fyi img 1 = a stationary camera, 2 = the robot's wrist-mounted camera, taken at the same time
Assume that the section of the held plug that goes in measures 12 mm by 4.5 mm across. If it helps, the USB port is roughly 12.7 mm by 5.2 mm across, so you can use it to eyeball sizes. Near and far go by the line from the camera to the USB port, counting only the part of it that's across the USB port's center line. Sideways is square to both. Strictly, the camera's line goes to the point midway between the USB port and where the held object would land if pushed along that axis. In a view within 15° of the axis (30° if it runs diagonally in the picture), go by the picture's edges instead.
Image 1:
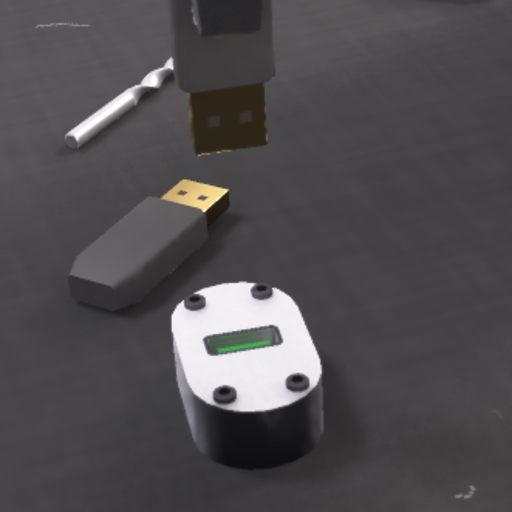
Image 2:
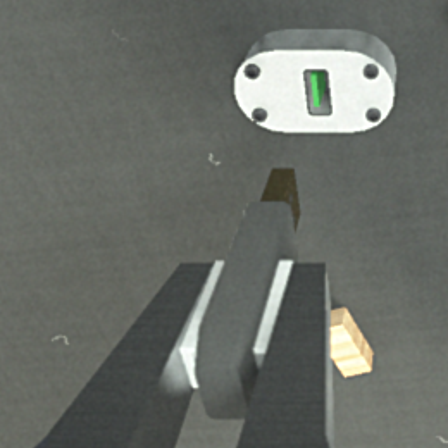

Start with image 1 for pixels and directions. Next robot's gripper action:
It's lined up and straight, so slide it straight in.
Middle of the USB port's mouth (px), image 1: (243, 340)
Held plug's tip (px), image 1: (229, 144)
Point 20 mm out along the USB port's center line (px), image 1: (236, 246)
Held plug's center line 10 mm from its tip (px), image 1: (225, 89)
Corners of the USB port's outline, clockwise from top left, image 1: (206, 338), (273, 327), (280, 342), (211, 354)
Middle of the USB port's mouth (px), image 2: (318, 92)
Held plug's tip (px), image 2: (286, 190)
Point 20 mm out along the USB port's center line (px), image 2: (304, 136)
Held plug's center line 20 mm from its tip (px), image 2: (263, 264)
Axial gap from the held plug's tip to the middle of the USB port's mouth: 40 mm
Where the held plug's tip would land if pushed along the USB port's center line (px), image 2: (318, 93)
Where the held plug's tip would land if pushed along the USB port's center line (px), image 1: (243, 340)
